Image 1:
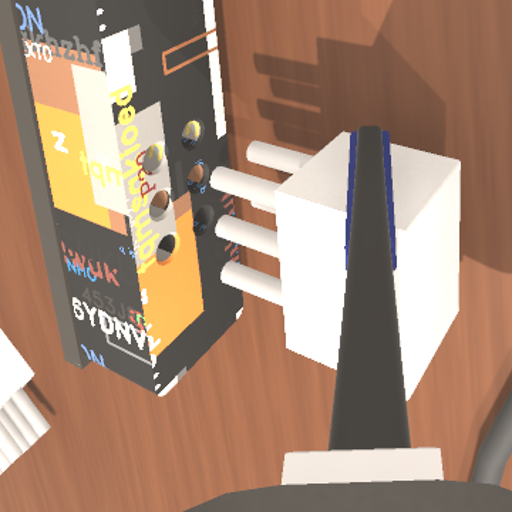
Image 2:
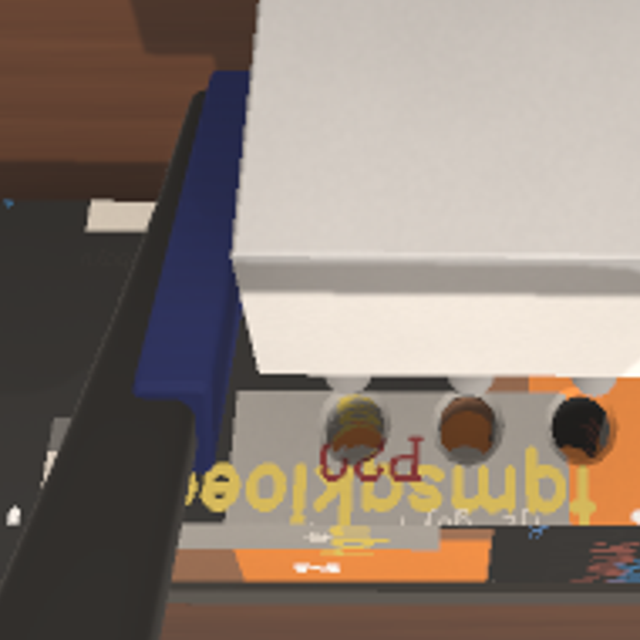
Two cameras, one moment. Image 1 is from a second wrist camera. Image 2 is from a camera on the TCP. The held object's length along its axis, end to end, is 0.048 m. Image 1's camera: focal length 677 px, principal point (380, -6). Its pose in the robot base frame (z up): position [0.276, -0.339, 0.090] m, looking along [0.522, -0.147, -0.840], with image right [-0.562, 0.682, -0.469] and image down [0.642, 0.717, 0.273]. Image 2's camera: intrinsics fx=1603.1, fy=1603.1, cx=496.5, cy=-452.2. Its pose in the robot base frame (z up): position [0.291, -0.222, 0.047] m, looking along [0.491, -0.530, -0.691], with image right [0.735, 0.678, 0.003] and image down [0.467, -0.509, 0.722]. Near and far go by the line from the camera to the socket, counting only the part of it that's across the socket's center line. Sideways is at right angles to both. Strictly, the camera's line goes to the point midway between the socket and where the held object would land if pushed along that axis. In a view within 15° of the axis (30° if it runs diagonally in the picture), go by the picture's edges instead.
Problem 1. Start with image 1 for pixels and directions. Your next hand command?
It's lined up and straight, so guide it straight in.
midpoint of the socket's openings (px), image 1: (180, 190)
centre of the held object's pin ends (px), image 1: (240, 210)
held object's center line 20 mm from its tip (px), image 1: (315, 235)
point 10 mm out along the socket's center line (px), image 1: (213, 201)
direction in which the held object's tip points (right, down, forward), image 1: [-0.88, -0.12, 0.45]
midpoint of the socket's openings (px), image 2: (468, 364)
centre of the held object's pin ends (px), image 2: (471, 305)
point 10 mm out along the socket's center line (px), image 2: (470, 333)
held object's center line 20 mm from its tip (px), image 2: (475, 229)
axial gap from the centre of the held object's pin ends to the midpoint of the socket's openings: 18 mm
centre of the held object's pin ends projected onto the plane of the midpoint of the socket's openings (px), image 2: (468, 362)
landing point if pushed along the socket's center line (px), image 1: (181, 190)
